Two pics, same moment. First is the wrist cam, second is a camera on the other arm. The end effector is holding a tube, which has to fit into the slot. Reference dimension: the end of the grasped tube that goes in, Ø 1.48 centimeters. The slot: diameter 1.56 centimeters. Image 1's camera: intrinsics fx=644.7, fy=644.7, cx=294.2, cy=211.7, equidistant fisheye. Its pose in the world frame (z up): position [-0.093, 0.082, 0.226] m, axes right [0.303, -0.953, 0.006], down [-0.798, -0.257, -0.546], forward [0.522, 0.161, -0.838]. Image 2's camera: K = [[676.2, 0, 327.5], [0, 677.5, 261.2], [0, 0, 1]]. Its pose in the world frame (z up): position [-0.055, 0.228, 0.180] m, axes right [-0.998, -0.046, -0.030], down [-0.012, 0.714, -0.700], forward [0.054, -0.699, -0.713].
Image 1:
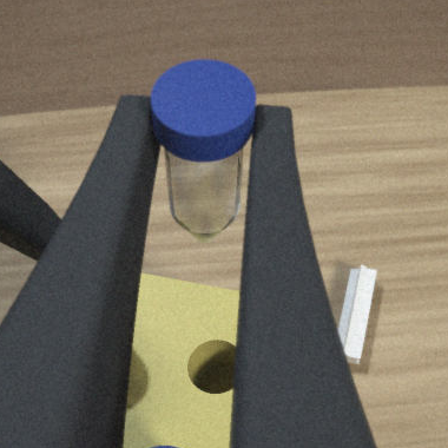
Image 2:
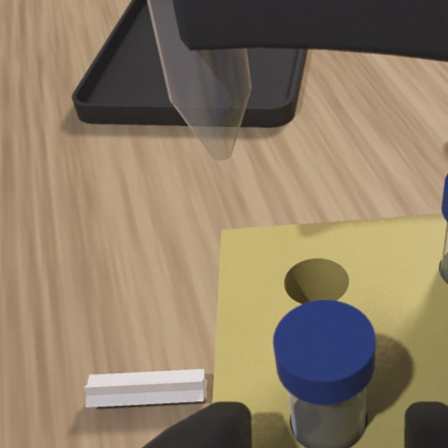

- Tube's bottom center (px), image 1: (205,235)
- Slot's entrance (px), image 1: (216,366)
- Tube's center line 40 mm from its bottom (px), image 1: (203,118)
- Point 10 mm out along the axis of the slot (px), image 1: (212,353)
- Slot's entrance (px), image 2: (316,281)
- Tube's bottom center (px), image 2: (222,155)
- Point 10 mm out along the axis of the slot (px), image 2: (314,251)
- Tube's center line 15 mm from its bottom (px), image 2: (208,82)
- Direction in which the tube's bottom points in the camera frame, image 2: [0.06, 0.76, 0.64]
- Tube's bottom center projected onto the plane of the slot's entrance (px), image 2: (246,294)
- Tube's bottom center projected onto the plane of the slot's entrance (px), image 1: (221,309)
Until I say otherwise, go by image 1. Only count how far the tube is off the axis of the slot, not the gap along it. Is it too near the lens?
No
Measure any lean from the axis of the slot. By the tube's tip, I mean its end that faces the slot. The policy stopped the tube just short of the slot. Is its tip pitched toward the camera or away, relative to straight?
Its tip is pitched away from the camera.
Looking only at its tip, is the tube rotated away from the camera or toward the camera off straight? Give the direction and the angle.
Away from the camera, 2°
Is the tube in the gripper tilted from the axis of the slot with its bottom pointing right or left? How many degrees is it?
Left, 5°
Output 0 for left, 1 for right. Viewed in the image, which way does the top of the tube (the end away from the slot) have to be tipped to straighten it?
0
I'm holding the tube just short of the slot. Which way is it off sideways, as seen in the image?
Right.
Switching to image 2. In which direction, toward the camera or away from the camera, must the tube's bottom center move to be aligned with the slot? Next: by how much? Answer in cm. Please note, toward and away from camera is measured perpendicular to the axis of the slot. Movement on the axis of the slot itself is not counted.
Away, 0.1 cm
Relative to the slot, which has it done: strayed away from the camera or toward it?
toward
